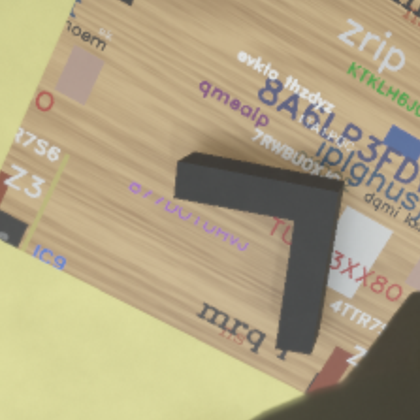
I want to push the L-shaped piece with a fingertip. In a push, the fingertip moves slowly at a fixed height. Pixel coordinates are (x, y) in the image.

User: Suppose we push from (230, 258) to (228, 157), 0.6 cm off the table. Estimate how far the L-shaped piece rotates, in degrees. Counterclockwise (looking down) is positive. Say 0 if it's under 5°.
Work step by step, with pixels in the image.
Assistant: In the image, it goes mostly up.
The center of mass is at (284, 234).
The push's line passes left of the center of mass.
Pushing up, left of the center of mass, turns it clockwise.
Answer: -24
